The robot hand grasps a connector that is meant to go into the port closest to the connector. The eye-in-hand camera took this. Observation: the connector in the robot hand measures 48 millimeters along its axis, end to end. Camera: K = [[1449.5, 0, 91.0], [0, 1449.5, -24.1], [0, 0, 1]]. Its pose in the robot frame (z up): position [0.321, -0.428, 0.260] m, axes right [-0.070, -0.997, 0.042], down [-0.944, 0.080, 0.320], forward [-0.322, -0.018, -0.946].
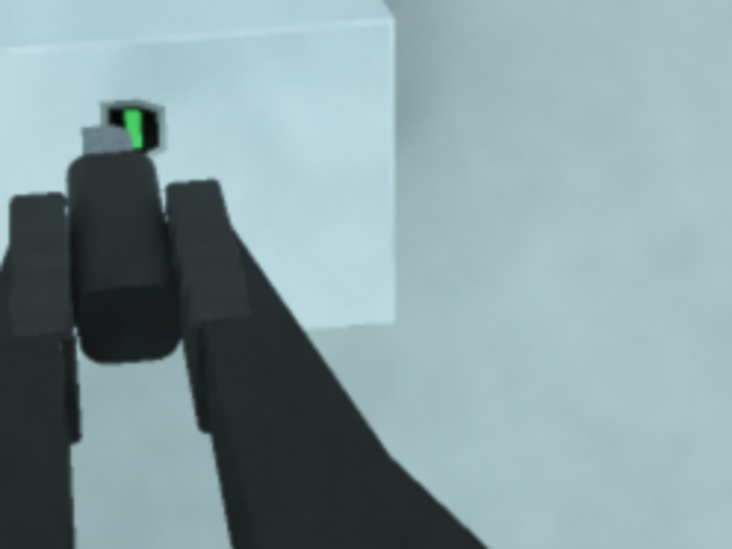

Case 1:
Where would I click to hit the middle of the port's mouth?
(134, 131)

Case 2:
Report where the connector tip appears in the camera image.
(107, 148)

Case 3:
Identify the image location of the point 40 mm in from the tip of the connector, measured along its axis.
(124, 288)

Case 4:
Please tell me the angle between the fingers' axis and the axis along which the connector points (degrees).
0 degrees

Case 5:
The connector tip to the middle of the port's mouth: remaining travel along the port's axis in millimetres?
11.9 mm

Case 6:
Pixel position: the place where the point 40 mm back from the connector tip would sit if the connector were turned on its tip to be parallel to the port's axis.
(124, 288)

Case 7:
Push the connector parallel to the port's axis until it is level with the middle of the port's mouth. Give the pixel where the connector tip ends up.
(103, 116)

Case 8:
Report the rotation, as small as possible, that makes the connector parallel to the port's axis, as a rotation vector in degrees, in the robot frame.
[0, 0, 0]

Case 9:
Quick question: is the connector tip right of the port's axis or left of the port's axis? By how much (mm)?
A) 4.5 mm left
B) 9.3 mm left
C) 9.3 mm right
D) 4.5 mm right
A

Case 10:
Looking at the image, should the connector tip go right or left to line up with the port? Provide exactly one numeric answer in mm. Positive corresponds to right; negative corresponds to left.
4.5

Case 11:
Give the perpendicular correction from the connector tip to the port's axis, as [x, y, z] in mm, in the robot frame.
[-3.0, -4.7, 0.0]

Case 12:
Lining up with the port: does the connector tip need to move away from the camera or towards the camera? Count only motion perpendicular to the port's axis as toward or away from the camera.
away

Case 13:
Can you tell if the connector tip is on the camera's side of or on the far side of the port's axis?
camera's side

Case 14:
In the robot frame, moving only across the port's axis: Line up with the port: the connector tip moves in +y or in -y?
-y

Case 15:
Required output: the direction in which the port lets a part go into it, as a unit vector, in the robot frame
[0.00, 0.00, -1.00]
